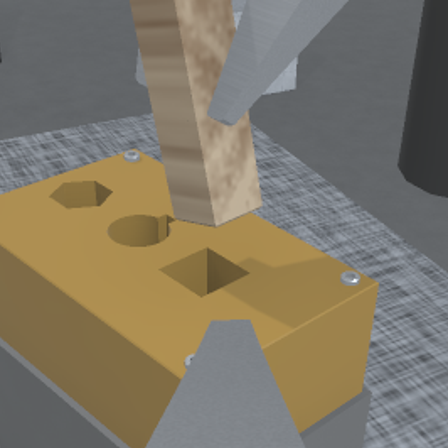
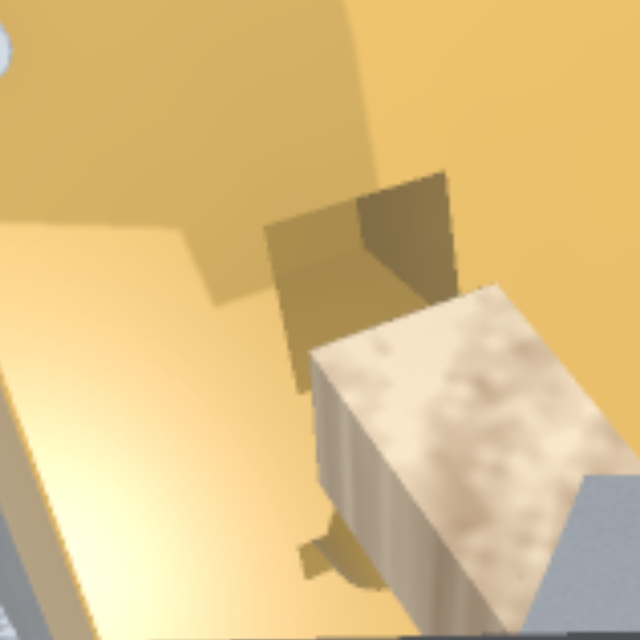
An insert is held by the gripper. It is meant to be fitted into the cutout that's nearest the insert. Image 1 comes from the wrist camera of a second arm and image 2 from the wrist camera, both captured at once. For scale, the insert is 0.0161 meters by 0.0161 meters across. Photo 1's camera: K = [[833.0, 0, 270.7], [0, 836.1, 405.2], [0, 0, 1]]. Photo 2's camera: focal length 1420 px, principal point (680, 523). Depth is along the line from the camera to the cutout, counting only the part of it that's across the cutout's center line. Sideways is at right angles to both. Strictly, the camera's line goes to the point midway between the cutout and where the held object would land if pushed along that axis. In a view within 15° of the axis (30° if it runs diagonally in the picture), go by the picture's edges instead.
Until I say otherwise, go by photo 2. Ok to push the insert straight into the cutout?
No. Tilt the insert's back end 8.4 degrees toward the top of the picture and 13.4 degrees nearer to the camera, pivoting on its tip. Move the insert 4 mm toward the top of the picture and 3 mm further from the camera. Then push it straight in.
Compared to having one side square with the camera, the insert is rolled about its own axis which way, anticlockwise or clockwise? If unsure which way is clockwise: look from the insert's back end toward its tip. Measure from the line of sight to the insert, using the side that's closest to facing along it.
Clockwise
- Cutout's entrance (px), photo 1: (204, 271)
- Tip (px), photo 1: (218, 214)
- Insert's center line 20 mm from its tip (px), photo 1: (204, 134)
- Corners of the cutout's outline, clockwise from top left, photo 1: (158, 269), (207, 247), (250, 273), (201, 297)
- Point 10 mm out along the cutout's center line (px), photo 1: (204, 237)
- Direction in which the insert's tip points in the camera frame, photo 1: [0.14, 0.85, 0.50]
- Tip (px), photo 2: (400, 379)
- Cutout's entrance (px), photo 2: (370, 284)
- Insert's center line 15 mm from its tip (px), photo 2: (496, 509)
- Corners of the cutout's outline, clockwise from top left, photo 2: (263, 226), (445, 170), (463, 334), (298, 395)
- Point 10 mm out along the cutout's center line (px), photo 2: (425, 333)
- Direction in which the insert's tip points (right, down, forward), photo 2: [-0.57, -0.71, 0.41]
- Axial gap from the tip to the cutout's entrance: 15 mm
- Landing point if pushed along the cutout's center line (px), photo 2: (319, 301)
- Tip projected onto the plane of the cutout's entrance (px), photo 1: (218, 264)
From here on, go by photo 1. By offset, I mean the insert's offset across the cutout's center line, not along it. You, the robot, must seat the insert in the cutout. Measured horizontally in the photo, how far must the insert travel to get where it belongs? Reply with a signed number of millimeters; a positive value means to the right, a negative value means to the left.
-4 mm
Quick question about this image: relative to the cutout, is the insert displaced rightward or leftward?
It's displaced rightward.
